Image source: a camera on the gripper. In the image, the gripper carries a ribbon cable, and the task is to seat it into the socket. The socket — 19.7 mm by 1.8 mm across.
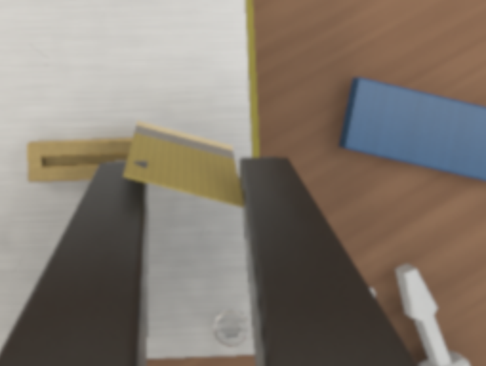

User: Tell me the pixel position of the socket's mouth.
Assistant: [93, 160]
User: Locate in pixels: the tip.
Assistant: [184, 134]
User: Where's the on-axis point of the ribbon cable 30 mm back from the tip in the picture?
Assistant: [184, 176]
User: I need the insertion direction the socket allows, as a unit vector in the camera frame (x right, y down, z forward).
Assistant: [0.00, 0.09, 1.00]
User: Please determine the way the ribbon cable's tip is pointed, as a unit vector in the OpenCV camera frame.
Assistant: [0.02, -0.08, 1.00]
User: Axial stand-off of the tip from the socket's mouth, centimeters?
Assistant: Hard to tell when looking along the axis: roughly 0.00 to 1.40 cm. A look from the side would settle it.
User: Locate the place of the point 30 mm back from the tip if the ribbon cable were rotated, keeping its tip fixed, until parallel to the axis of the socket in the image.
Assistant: [187, 144]
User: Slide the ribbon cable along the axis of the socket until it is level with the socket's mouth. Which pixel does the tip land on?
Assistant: [183, 133]
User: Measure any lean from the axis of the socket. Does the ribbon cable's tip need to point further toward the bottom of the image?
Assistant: Yes
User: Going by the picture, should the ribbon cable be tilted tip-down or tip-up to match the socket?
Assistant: tip-down
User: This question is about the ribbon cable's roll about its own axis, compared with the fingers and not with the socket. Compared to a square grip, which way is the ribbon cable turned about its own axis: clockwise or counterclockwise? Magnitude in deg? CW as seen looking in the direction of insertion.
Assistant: Clockwise, 17 degrees
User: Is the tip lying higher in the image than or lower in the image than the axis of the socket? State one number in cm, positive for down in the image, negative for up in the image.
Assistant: -0.50
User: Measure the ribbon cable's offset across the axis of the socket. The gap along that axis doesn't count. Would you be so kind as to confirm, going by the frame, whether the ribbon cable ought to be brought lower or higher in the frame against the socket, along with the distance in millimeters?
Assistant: Lower, 5.0 mm
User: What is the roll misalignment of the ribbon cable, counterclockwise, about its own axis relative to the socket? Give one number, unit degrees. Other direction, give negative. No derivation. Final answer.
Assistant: -17
